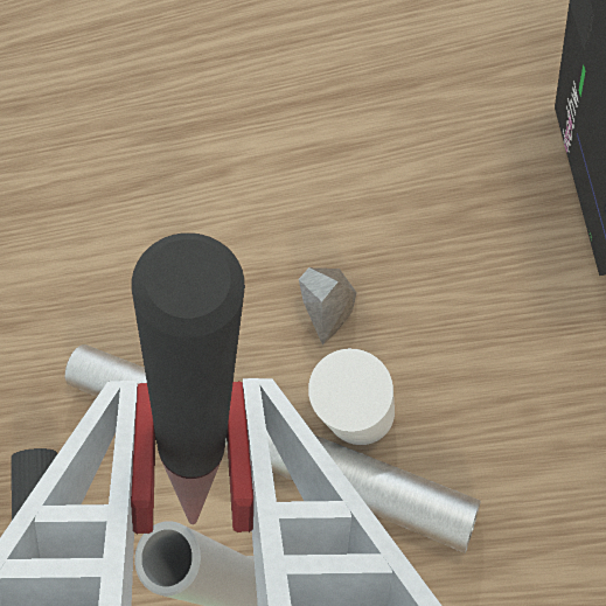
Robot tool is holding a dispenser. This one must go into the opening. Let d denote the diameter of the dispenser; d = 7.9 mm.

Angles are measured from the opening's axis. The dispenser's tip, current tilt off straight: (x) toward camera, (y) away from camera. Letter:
y
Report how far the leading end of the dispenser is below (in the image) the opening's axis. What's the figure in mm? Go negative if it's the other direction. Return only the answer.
-7.2
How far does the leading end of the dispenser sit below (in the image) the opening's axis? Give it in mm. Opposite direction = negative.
-7.2
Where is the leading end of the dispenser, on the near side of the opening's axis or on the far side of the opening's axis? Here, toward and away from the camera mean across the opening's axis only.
Near side
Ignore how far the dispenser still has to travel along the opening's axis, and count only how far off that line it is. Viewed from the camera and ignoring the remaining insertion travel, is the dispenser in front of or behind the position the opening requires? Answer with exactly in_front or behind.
in_front
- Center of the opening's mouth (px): (166,557)
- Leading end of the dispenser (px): (192,519)
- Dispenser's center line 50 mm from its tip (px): (191,452)
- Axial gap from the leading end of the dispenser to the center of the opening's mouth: 2.2 mm
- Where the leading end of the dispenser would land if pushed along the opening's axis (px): (196,521)
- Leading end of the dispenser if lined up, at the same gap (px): (162,556)
